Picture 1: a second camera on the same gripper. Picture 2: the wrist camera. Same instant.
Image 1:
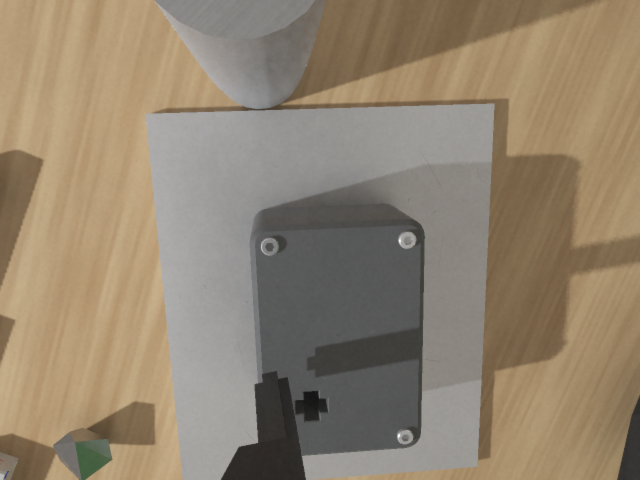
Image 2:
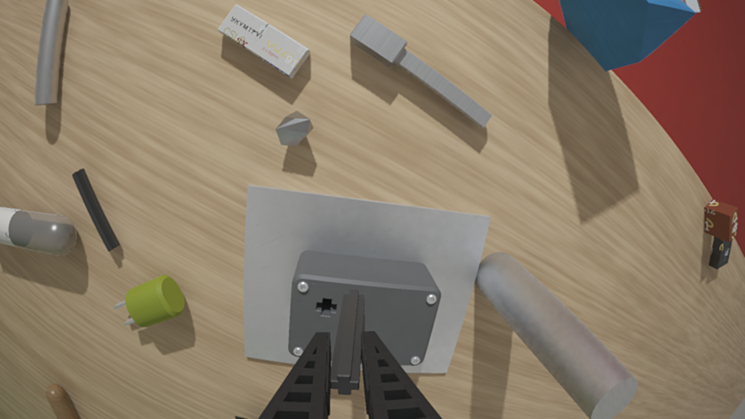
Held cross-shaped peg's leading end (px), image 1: (272, 386)
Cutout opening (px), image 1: (311, 406)
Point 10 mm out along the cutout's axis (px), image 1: (314, 425)
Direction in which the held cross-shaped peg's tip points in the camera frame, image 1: [-0.14, -0.31, 0.94]
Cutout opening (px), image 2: (326, 307)
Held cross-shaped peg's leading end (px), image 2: (354, 297)
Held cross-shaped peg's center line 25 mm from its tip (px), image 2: (350, 332)
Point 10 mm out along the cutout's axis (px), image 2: (325, 318)
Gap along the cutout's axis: 7.9 mm
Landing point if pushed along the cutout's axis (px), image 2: (353, 289)
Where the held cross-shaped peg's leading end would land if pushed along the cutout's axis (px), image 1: (272, 373)
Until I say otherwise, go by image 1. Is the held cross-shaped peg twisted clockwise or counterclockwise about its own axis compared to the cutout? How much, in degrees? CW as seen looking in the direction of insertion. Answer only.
8° counterclockwise
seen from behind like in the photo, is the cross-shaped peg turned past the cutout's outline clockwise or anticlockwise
anticlockwise
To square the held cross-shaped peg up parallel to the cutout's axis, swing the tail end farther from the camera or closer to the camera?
Closer
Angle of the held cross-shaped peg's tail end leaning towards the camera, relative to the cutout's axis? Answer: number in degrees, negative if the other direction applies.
-5
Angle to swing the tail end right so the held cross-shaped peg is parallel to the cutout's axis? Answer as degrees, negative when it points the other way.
-3
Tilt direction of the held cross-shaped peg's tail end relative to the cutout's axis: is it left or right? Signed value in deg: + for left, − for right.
-3
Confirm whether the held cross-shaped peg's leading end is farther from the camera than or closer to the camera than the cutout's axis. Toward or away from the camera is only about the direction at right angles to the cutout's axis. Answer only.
Closer
